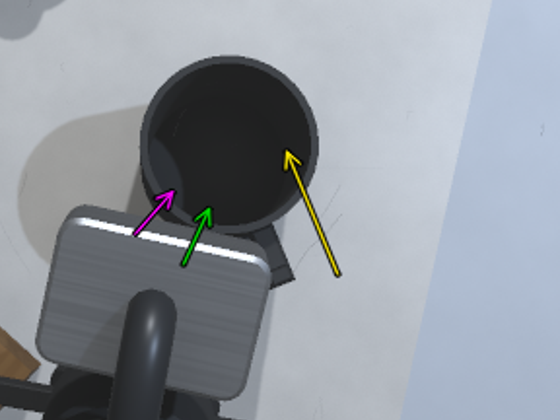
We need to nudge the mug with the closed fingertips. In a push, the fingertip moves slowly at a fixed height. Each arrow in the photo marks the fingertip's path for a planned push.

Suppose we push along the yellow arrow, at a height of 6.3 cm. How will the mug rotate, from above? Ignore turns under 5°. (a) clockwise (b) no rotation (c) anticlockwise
c

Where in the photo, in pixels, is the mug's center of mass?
(226, 169)

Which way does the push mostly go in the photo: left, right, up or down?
up

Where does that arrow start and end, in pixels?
From (337, 274) to (286, 152)
